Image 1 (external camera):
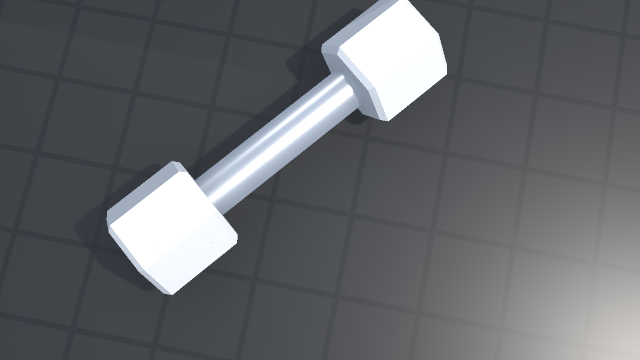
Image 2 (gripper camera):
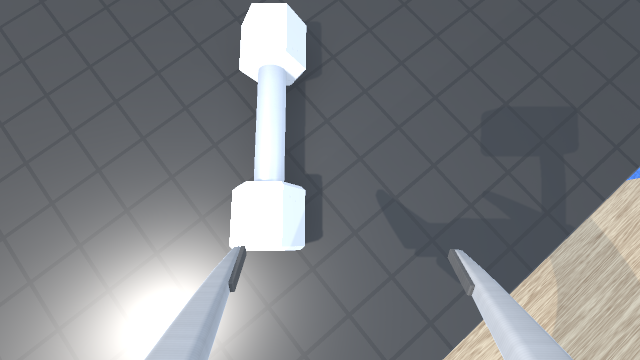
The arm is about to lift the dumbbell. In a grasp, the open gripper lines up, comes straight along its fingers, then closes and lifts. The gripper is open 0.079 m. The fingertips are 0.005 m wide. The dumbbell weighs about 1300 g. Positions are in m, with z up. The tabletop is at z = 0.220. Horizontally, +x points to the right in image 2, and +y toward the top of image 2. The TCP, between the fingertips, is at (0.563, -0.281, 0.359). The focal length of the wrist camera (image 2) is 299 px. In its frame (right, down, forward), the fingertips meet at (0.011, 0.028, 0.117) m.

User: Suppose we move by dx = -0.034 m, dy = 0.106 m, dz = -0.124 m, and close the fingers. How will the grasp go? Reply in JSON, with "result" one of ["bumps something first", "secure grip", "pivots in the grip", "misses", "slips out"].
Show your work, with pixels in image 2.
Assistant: Open fingertips: (247, 120) and (338, 121)
Their height above the table: 0.015 m
Way in: clear.
The fingers overlap it by 0.030 m from their tips.
Width at the pads: 0.024 m
Once gripped, the pads press on it head-on.
Weight: about 1300 g
Center of mass: (270, 127)
The pads can hold that.
Answer: {"result": "secure grip"}

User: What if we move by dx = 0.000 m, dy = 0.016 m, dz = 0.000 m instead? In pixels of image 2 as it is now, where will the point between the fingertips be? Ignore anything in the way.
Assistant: (346, 209)

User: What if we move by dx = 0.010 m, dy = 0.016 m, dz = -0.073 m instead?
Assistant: (352, 221)

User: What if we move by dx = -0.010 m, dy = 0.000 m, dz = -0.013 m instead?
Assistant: (321, 250)

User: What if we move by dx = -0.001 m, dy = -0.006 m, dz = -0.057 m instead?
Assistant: (337, 258)

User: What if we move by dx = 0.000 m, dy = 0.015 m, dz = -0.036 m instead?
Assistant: (340, 218)

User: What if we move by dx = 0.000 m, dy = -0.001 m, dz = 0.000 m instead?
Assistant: (347, 254)

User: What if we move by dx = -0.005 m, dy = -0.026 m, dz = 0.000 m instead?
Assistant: (335, 322)
